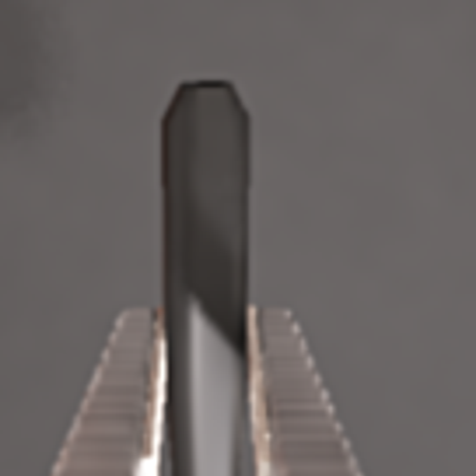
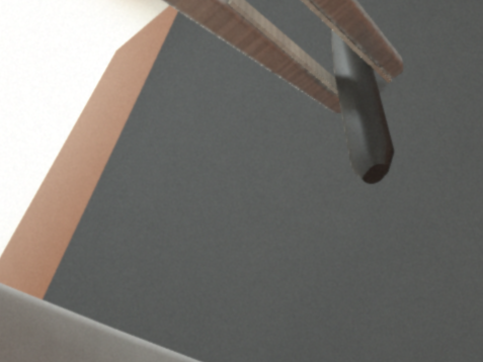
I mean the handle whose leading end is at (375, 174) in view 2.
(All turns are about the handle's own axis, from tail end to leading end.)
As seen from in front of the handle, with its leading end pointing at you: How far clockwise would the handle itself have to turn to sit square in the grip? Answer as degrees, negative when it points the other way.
19

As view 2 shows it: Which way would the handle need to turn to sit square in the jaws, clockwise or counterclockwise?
Clockwise
